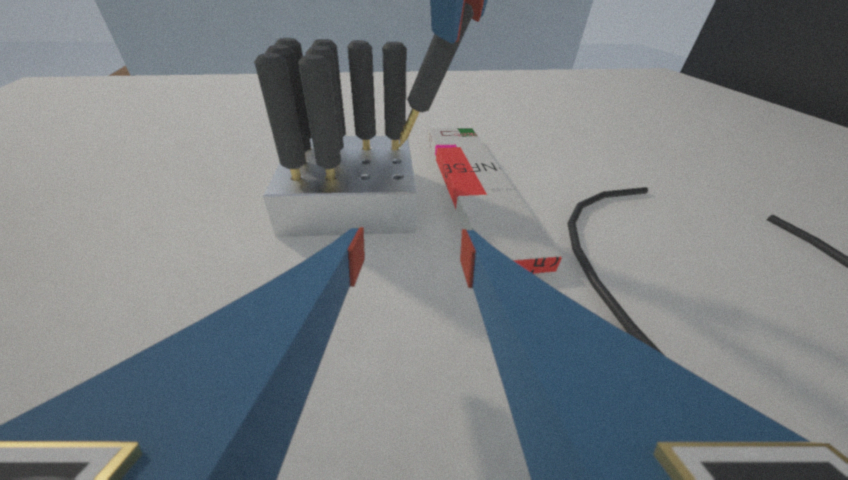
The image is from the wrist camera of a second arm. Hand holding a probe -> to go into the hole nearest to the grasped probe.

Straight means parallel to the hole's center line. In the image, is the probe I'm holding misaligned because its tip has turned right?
No

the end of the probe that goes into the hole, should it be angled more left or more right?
right

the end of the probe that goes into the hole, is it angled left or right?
left

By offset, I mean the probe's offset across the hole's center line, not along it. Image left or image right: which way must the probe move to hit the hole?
Image left

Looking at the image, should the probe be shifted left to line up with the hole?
Yes

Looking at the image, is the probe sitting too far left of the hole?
No
